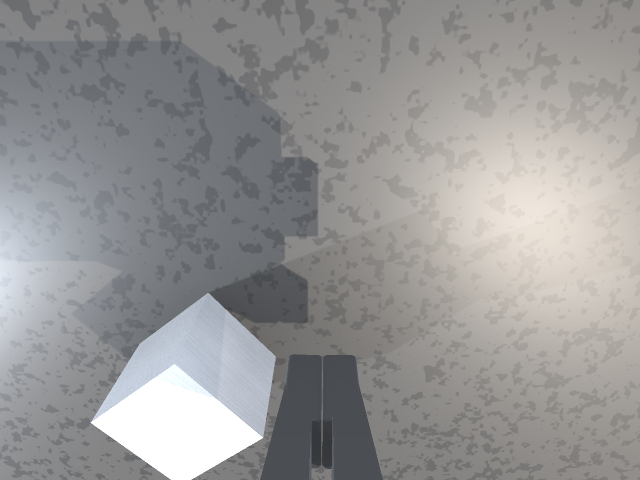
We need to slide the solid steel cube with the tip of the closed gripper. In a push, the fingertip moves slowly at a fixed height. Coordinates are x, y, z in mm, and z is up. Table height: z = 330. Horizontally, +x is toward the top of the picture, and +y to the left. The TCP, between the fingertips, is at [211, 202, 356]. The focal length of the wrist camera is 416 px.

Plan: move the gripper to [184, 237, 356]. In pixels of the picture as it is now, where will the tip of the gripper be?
[213, 440]

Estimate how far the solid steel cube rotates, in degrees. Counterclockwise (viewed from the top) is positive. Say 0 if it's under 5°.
-59

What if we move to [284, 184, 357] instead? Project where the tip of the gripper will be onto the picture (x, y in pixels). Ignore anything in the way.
[404, 124]
